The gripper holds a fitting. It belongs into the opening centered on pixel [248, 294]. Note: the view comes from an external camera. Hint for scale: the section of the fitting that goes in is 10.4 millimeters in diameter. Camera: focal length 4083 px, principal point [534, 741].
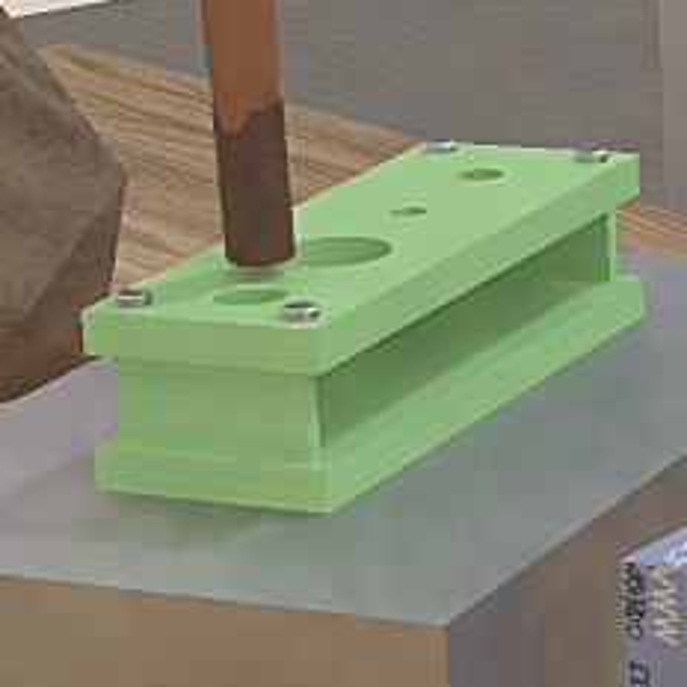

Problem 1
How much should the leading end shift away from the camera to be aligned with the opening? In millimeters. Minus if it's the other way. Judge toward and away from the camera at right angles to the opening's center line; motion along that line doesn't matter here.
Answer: -12.4
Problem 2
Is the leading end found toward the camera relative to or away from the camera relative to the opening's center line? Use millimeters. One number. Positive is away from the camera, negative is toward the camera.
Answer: +12.4
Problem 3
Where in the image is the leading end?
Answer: [260, 257]
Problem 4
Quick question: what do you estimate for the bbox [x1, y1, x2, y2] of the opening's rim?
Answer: [212, 284, 285, 304]
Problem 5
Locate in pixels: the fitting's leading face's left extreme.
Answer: [227, 259]
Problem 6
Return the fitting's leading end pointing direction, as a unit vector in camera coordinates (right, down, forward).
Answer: [0.06, 0.91, 0.40]
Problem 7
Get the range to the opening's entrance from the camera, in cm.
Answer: 59.2 cm
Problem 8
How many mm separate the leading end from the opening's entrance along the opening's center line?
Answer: 2.2 mm
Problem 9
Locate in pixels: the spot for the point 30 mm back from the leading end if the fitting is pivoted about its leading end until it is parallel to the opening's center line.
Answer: [245, 53]
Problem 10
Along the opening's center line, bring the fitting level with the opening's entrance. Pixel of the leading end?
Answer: [261, 271]
